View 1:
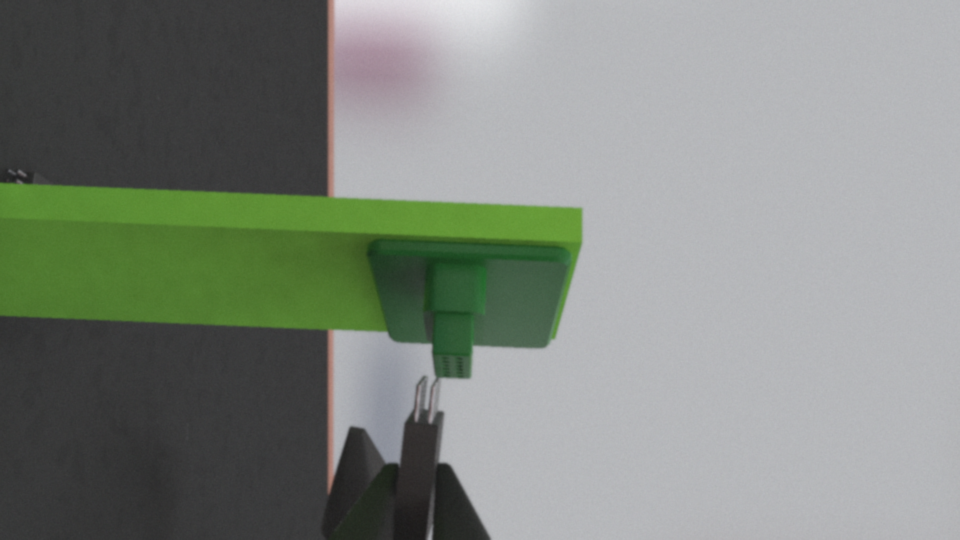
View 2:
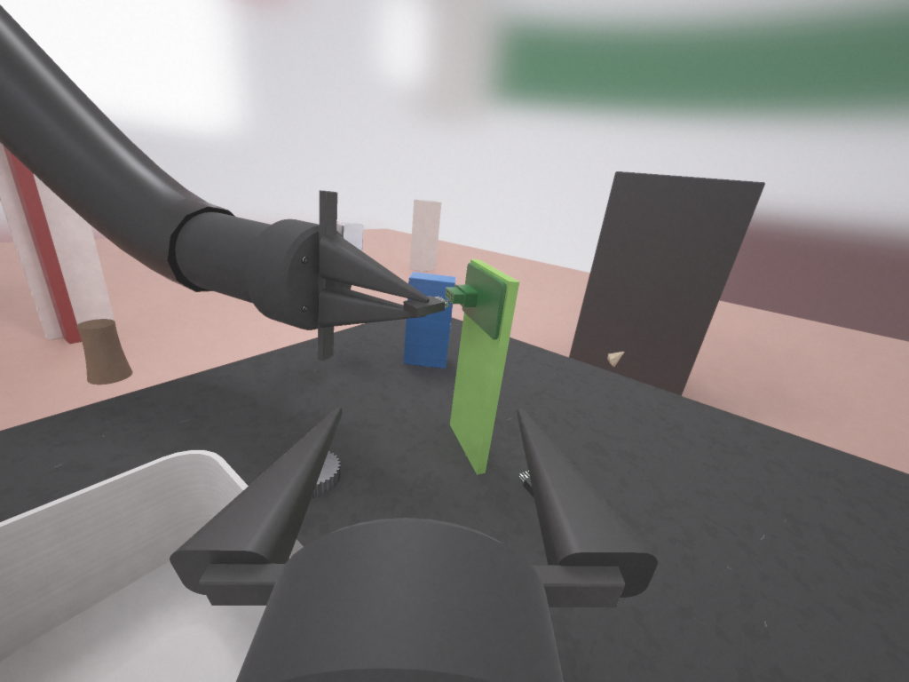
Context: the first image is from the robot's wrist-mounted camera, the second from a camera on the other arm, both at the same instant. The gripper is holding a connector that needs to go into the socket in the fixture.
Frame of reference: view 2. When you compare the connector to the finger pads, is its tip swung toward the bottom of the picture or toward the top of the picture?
Up
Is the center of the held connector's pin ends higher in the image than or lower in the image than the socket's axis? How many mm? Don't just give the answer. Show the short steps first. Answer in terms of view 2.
Tip at [444, 301], socket at [449, 295]
Gap along the axis ≈ 2.7 mm
Pushed straight in, it lands at [448, 301]
Its miss has a component of 5.7 px toward the bottom of the picture
Scale that way ≈ 1.46 px/mm
Offset = 5.7 / 1.46 = 3.9 mm
So: Lower, 3.9 mm
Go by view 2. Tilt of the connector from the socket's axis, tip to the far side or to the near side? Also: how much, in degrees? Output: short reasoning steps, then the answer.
If it were straight, the connector would be seen about 71° from end-on
It's seen about 52° from end-on
Its back end leans 71 - 52 = 19° to the near side, so its tip points to the far side
So: Far side, 19 degrees
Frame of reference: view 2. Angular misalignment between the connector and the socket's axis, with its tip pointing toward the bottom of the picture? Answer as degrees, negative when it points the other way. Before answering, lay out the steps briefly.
Tip at [444, 301]
20 mm back along its center line: [421, 306]
If it were straight, that would be at [416, 301]
The difference has a component of 5.3 px toward the bottom of the picture
At about 1.52 px/mm, that's 5.3 / 1.52 = 3.5 mm
Its back end leans asin(3.5 / 20) = 10° that way, so its tip points toward the top of the picture
So: -10
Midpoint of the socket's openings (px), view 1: [452, 367]
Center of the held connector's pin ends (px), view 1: [429, 380]
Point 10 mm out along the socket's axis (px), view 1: [449, 421]
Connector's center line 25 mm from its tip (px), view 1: [414, 515]
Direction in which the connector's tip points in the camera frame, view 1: [0.11, -0.99, -0.01]
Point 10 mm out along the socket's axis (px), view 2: [435, 295]
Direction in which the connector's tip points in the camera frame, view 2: [0.76, -0.23, 0.61]
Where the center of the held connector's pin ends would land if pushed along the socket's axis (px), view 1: [430, 366]
